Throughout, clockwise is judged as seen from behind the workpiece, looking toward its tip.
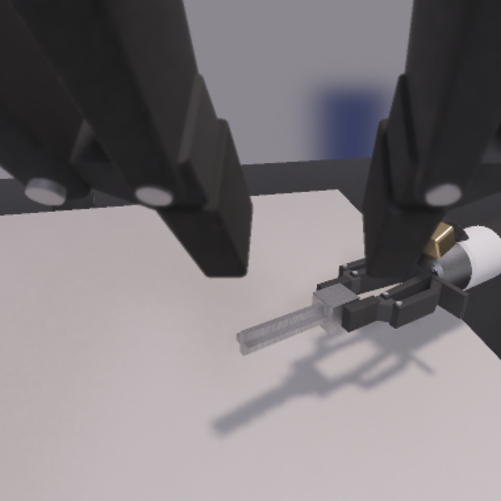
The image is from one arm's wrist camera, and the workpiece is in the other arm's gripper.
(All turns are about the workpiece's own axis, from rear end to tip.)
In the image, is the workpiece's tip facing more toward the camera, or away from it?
Toward
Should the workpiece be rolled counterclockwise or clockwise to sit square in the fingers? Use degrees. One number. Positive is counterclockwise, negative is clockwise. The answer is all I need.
0
